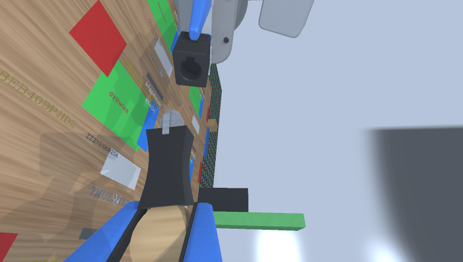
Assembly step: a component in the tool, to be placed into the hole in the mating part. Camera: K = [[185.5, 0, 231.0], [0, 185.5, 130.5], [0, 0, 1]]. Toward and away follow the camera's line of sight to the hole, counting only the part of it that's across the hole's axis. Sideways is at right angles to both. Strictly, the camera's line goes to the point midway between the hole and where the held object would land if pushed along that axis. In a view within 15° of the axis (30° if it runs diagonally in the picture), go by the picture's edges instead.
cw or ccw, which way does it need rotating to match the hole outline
cw
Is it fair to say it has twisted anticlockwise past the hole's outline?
Yes
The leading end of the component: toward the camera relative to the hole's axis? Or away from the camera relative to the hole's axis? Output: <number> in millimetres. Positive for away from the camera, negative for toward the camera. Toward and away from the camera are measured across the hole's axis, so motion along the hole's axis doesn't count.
9.2
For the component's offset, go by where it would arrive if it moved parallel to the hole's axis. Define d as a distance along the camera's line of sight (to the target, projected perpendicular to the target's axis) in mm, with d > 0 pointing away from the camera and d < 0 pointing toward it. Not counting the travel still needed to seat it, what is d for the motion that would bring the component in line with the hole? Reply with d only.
-9.2
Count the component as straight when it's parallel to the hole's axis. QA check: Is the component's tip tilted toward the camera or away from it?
The tip is tilted 13.2° toward the camera.
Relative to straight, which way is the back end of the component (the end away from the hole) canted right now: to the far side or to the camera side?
Far side
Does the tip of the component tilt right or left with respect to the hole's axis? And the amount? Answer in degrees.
left, 11.6°
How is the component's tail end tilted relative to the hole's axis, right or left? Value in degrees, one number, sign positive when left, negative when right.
-11.6
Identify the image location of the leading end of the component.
[172, 113]
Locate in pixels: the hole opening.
[190, 70]
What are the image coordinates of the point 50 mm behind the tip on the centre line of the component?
[166, 232]
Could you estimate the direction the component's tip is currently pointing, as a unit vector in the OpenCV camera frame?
[-0.09, -0.91, 0.40]
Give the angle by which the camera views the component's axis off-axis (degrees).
60.6°
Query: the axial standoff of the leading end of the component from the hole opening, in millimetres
24.6 mm
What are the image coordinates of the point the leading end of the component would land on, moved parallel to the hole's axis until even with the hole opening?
[182, 82]
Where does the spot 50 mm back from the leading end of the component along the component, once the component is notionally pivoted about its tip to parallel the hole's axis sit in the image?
[136, 230]
